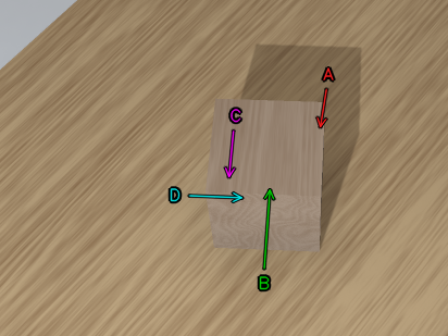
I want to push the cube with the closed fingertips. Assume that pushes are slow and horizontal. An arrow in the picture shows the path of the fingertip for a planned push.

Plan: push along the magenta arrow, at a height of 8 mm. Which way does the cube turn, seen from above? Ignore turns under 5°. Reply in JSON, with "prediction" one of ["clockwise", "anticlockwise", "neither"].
{"prediction": "anticlockwise"}
